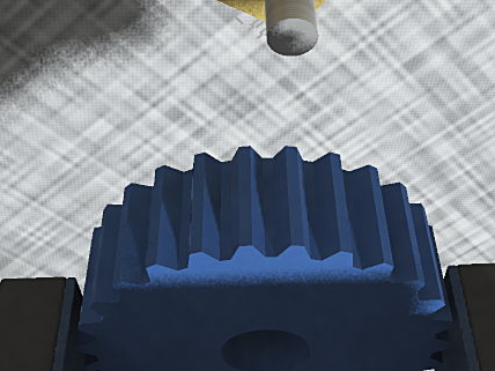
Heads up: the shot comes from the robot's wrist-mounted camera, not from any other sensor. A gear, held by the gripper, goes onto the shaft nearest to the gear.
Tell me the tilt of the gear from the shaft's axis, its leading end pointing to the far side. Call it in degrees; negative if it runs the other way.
3

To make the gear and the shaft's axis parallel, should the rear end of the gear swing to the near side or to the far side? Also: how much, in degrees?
3° to the far side

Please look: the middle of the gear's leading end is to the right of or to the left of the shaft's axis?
left

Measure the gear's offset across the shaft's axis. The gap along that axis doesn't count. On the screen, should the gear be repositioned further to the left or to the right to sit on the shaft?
It should be repositioned further to the right.

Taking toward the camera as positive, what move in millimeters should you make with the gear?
5.2 mm

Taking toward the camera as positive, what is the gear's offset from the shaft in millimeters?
-5.2 mm

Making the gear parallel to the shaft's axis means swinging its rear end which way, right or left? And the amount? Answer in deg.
0°
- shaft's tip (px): (292, 37)
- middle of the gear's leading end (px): (262, 258)
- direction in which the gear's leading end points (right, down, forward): [-0.02, -0.71, 0.71]
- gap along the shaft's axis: 37.7 mm
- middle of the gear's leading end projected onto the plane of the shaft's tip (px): (256, 62)
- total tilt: 3°
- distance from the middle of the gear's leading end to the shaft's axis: 8.1 mm
